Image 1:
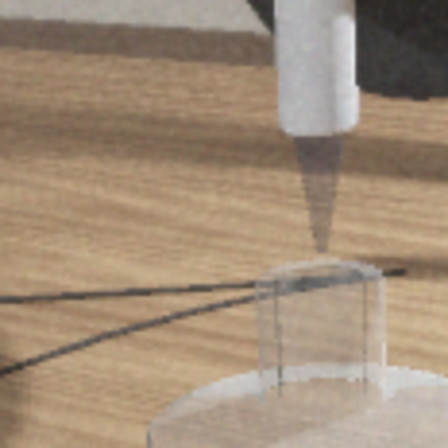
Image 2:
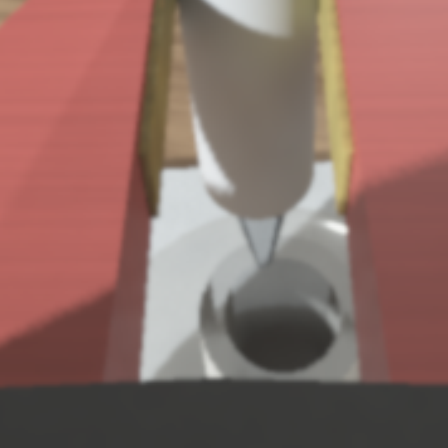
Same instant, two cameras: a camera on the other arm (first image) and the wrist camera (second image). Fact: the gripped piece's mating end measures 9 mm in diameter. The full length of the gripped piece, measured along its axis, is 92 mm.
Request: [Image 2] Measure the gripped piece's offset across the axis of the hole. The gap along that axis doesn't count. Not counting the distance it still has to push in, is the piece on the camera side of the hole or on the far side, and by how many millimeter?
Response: On the far side, 4.1 mm.
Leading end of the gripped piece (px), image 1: (321, 252)
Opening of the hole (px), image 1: (319, 278)
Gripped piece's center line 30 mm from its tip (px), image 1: (316, 75)
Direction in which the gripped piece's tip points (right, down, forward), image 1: [0.07, 0.93, 0.36]
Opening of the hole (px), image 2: (282, 312)
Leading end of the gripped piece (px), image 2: (263, 261)
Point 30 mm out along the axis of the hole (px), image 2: (278, 187)
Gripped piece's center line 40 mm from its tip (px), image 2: (251, 67)
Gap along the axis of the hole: 6.0 mm
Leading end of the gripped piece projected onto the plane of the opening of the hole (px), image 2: (265, 283)
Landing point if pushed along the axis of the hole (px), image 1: (323, 285)
